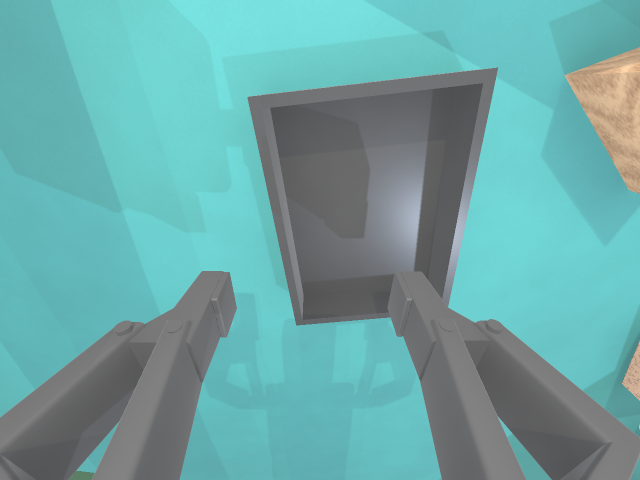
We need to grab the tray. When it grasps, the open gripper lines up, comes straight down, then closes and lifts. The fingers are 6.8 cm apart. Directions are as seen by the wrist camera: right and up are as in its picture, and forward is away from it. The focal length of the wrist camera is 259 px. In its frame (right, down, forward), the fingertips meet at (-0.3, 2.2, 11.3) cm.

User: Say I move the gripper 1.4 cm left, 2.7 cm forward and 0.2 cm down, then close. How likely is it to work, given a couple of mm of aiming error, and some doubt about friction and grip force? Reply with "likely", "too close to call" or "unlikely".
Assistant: likely

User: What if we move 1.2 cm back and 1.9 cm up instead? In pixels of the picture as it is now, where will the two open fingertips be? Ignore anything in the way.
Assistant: (223, 247) and (399, 248)

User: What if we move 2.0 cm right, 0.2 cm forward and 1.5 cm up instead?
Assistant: (280, 255) and (432, 256)

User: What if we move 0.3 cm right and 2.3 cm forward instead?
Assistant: (253, 281) and (383, 282)

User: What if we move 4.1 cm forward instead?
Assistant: (257, 276) and (371, 276)
